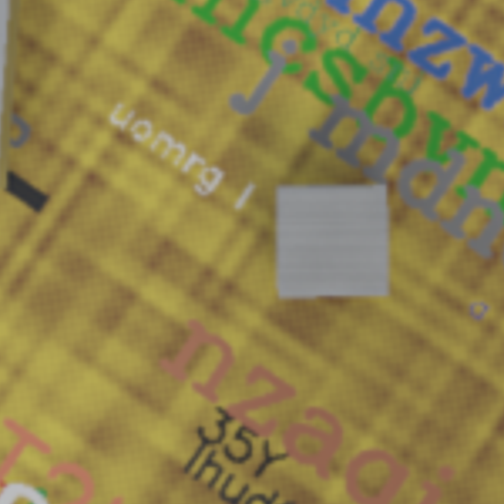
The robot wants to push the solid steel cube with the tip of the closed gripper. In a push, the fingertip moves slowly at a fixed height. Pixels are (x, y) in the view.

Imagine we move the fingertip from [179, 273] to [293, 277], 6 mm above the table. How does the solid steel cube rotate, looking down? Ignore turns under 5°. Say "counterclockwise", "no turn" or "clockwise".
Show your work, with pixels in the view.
In the view, it goes mostly right.
The center of mass is at [331, 238].
The push's line passes below the center of mass.
Pushing right, below the center of mass, turns it counterclockwise.
Answer: counterclockwise
